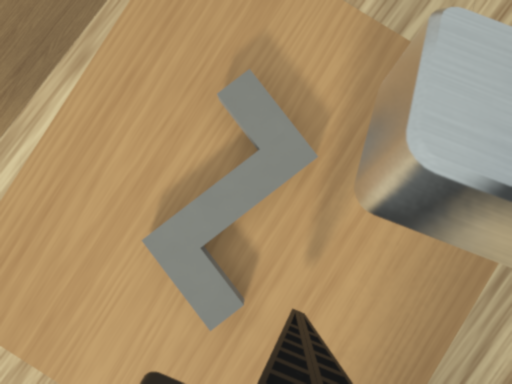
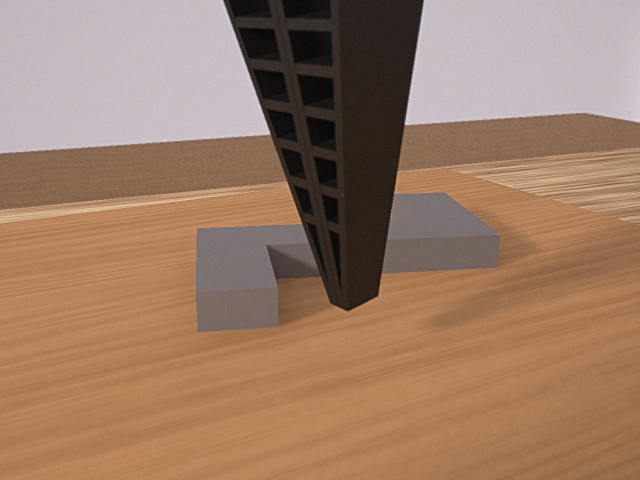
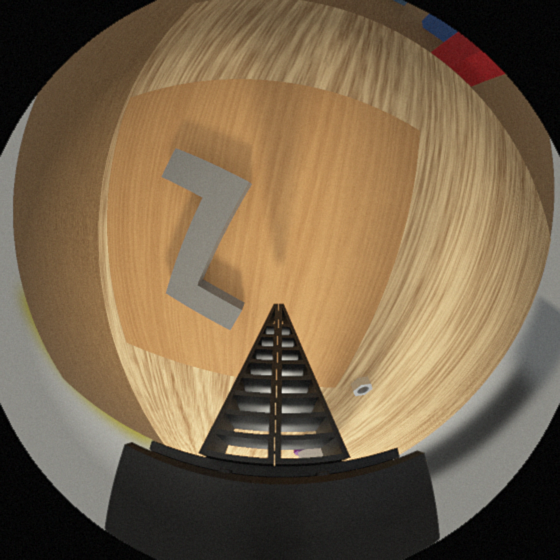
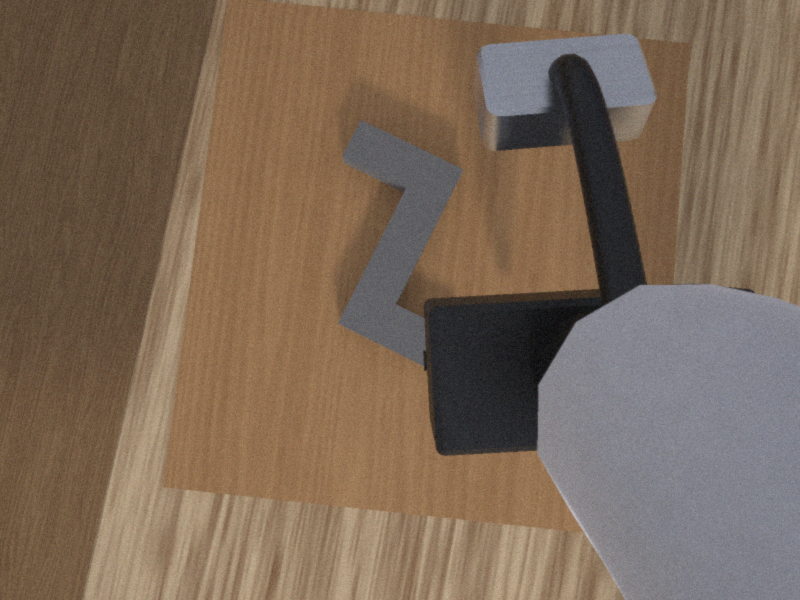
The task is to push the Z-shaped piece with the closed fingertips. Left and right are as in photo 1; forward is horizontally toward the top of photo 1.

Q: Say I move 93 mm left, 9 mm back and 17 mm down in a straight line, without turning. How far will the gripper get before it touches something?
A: About 36 mm
